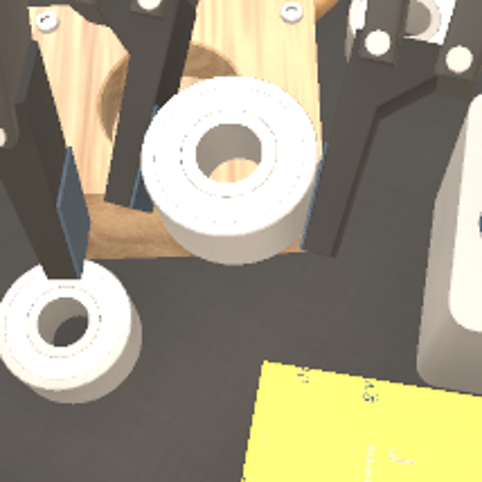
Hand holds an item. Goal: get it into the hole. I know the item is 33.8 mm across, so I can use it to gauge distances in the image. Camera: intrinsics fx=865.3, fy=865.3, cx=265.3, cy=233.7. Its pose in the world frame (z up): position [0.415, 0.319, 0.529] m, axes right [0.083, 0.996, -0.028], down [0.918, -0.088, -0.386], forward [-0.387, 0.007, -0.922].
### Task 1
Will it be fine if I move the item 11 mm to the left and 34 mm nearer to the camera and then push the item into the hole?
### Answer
Not yet. That move goes the wrong way. Tilt the item's tail end 3° to the right, pivoting on its leading end. Move the item 11 mm to the left and 34 mm further from the camera. Then slide it straight in.
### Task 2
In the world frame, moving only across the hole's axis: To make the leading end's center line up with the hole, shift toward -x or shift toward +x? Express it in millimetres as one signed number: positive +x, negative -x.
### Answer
-32
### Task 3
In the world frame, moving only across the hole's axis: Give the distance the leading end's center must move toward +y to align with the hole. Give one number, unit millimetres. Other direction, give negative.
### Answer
-14
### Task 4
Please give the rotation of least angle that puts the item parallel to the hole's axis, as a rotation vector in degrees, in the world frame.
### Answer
[-3, -1, 0]
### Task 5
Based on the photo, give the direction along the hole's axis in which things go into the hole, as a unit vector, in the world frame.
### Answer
[0.00, 0.00, -1.00]
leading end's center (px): (237, 186)
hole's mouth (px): (172, 101)
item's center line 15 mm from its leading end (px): (229, 154)
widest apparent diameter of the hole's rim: 145 px
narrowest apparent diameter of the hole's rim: 124 px
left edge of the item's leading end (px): (157, 204)
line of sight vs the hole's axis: 32°
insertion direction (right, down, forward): [0.03, 0.39, 0.92]
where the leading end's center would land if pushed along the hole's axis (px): (242, 220)
